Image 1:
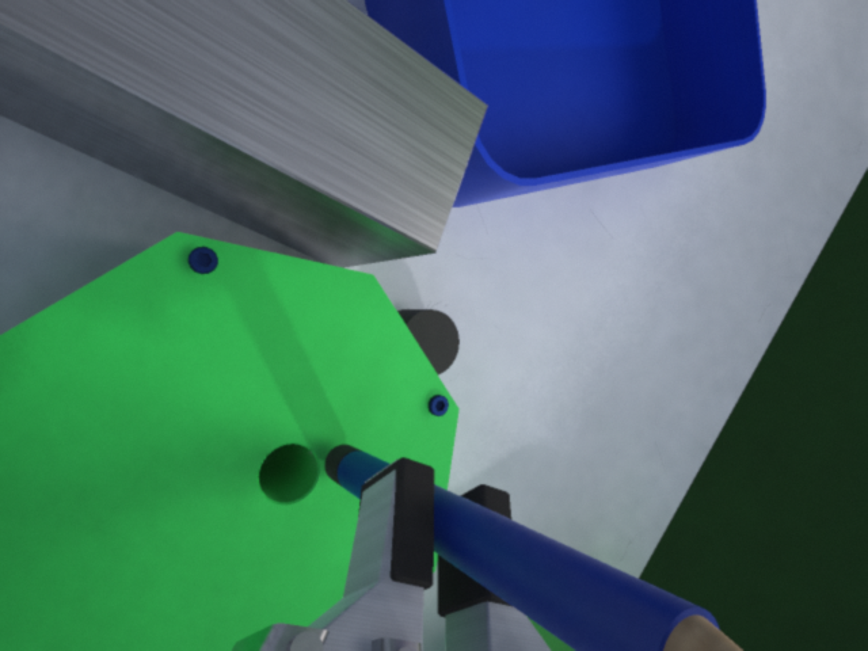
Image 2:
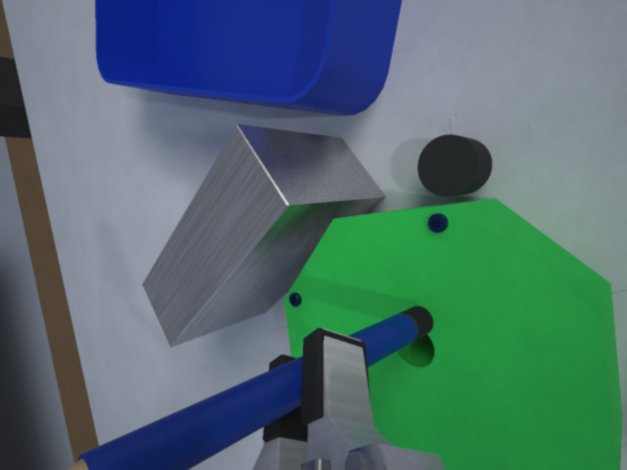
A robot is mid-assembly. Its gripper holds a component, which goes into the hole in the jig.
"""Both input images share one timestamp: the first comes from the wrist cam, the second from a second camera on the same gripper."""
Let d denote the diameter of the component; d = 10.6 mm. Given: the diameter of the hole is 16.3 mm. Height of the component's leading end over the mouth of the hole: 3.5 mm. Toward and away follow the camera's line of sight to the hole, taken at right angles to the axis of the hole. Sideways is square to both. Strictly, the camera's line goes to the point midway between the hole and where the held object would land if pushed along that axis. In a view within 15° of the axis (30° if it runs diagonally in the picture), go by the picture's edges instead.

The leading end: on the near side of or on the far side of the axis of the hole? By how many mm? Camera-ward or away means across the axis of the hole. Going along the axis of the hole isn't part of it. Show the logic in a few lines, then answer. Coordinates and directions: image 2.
Image 2: leading end at (421, 319), hole at (413, 346)
Image 1: leading end at (341, 462), hole at (289, 473)
Let g be the gap along the axis, d the offset away from image 2's camera, and s the offset downward in image 2
s ≈ -6.1 mm
In image 2 it looks -8.6 mm out along the axis: 0.56 g + 0.83 d + 0.03 s = -8.6
In image 1 it looks 8.0 mm out along the axis: 0.39 g - 0.77 d + 0.5 s = 8.0
Solving: g = 3.6 mm, d = -12.5 mm
Answer: 12.5 mm to the near side
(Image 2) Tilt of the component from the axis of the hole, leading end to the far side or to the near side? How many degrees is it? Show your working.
If it were straight, the component would be seen about 31° from end-on
It's seen about 34° from end-on
Its back end leans 34 - 31 = 3° to the far side, so its leading end points to the near side
Answer: 3° to the near side
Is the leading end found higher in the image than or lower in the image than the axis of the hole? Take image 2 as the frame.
higher
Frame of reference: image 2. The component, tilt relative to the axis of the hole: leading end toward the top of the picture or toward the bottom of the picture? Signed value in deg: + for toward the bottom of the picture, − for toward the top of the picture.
4
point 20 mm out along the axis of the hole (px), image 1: (311, 496)
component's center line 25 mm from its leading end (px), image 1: (375, 481)
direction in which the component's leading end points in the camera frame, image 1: [-0.48, 0.04, 0.88]
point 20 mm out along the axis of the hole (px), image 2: (387, 366)
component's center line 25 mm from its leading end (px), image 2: (381, 339)
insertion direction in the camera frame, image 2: [0.64, -0.12, 0.76]
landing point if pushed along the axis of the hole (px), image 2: (425, 316)
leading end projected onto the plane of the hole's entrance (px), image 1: (337, 459)
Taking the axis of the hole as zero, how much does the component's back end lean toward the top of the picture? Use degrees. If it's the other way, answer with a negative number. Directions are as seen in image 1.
5
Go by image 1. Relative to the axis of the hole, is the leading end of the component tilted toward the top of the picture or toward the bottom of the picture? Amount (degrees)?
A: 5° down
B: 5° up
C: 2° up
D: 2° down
A
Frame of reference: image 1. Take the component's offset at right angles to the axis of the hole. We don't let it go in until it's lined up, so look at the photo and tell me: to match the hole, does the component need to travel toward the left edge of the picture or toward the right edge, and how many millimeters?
Toward the left edge, 13.8 mm
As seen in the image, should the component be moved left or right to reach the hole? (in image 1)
Left
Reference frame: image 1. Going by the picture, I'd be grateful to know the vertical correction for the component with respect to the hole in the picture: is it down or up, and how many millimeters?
Down, 1.8 mm
